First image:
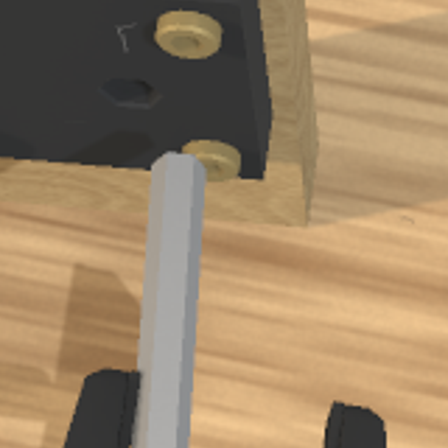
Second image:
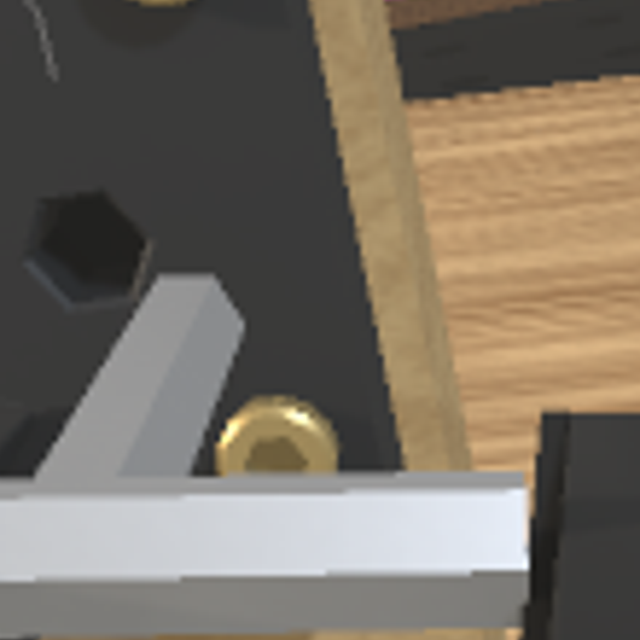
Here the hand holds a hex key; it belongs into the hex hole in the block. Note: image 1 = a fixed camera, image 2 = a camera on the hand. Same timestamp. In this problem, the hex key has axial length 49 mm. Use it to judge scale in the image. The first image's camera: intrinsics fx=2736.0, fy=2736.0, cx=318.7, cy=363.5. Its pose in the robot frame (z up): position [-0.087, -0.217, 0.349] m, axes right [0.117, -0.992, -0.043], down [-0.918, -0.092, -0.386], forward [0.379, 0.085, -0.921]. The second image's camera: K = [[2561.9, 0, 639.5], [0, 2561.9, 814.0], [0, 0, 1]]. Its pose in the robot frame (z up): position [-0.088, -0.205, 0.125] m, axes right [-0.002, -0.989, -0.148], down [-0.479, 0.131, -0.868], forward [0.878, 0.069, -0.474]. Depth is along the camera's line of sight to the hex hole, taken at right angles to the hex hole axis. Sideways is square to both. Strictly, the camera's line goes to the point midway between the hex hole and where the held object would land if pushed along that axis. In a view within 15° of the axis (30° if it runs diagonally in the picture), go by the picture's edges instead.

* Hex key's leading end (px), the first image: [179, 163]
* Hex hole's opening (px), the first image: [130, 93]
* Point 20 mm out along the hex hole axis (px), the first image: [102, 262]
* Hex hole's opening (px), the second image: [87, 252]
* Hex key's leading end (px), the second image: [189, 325]
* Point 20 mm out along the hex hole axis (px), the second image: [7, 373]
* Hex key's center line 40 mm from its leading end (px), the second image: [94, 517]
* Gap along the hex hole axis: 6.4 mm
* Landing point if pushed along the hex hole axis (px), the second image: [207, 288]
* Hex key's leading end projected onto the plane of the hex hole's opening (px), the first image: [187, 111]
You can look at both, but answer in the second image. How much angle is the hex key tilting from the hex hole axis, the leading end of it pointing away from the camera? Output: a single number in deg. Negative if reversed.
8.6
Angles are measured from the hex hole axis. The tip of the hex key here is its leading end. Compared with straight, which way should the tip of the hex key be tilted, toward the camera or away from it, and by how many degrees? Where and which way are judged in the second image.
Toward the camera, 8.6°
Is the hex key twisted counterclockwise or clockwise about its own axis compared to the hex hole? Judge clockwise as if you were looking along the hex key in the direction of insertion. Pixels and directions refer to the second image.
Clockwise
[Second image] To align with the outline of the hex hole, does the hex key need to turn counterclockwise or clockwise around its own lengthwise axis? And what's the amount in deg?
Counterclockwise, 8.8 degrees
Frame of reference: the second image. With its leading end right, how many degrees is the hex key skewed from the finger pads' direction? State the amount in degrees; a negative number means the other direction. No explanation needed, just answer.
-4.1
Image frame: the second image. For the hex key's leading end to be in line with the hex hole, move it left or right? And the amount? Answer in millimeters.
Left, 6.4 mm
